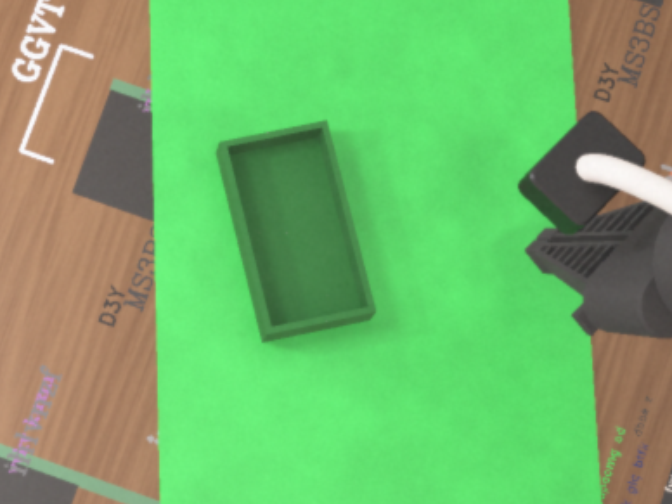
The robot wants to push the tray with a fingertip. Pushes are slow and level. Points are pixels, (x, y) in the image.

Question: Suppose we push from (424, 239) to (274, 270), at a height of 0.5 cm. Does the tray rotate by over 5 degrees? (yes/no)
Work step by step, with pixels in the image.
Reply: In the image, it goes mostly left.
The center of mass is at (293, 232).
The push's line passes below the center of mass.
Pushing left, below the center of mass, turns it clockwise.
Answer: yes
